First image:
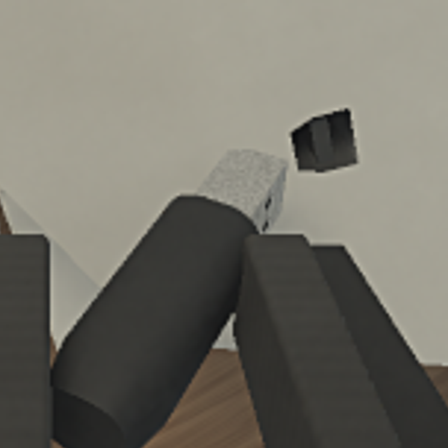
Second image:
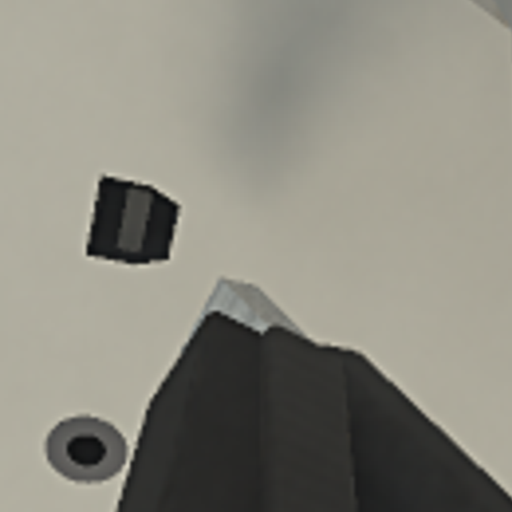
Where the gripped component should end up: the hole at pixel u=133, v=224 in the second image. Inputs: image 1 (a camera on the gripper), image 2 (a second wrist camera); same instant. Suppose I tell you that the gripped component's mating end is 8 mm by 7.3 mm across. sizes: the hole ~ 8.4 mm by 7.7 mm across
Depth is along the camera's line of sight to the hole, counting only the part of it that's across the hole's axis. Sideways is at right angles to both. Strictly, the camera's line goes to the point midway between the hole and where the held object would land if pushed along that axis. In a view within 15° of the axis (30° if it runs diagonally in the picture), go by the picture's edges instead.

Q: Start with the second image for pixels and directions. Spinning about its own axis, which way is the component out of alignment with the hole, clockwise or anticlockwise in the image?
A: It's out clockwise.
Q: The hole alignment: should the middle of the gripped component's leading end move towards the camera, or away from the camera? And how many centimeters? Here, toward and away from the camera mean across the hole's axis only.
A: towards, 0.38 cm
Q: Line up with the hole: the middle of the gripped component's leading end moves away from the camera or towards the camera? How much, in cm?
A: towards, 0.38 cm
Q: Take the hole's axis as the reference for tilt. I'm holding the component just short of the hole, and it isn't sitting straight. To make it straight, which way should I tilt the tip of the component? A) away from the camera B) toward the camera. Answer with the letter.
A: A
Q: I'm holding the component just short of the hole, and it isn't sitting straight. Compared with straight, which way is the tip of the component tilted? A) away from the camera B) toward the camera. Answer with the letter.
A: B
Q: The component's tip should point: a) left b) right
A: b
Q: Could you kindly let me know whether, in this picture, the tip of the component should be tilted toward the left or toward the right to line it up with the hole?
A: The tip should be tilted toward the right.
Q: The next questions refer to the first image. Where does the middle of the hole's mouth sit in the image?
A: (324, 143)
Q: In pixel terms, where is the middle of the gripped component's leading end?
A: (255, 176)
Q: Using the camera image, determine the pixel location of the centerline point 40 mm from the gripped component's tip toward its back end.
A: (85, 422)
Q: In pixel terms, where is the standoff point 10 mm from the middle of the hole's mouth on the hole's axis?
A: (347, 184)
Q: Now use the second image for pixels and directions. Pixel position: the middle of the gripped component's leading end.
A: (228, 320)
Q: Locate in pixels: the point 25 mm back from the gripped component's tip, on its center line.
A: (399, 501)
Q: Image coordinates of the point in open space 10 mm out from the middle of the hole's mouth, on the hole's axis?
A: (121, 275)
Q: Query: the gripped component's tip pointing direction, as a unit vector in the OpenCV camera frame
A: [-0.54, -0.51, 0.67]
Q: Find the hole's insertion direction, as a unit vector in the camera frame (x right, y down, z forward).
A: [0.00, -0.46, 0.89]
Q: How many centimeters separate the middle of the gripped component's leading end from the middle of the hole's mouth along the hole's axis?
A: 0.84 cm
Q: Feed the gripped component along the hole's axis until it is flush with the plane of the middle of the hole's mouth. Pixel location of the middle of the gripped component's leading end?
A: (231, 275)
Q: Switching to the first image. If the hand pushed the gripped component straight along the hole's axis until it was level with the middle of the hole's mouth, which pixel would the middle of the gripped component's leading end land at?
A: (241, 143)
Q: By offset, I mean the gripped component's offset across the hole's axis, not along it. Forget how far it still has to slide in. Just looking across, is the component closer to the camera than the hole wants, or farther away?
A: closer
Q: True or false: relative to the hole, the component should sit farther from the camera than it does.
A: True
